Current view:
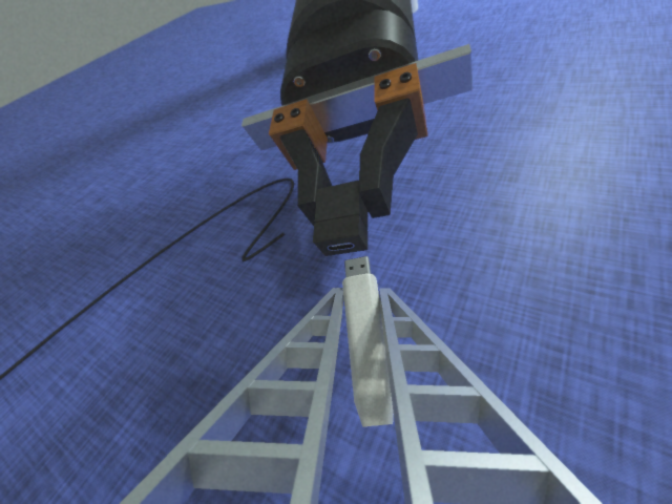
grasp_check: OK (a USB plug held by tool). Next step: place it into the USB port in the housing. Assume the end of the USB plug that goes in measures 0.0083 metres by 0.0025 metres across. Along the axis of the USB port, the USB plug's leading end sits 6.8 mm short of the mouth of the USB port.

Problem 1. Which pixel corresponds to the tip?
(356, 259)
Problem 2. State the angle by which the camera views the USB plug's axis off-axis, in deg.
63°
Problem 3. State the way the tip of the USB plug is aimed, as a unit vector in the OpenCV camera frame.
[-0.08, -0.87, 0.48]
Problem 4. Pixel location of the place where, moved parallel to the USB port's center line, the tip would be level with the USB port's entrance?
(357, 241)
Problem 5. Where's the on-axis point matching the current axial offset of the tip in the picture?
(339, 264)
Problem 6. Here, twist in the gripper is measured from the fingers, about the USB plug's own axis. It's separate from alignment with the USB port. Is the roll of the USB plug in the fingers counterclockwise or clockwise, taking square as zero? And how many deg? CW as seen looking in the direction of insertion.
Counterclockwise, 11°
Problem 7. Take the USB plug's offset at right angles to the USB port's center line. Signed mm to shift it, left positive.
5 mm
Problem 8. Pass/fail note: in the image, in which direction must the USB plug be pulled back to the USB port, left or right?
Left
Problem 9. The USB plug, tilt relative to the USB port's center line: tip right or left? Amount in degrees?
Left, 7°
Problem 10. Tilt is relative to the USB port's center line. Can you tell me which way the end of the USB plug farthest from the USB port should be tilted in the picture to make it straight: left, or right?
Left
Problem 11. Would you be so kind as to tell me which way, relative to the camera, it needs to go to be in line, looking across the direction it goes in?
Away from the camera
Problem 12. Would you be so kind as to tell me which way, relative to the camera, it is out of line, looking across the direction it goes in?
Toward the camera
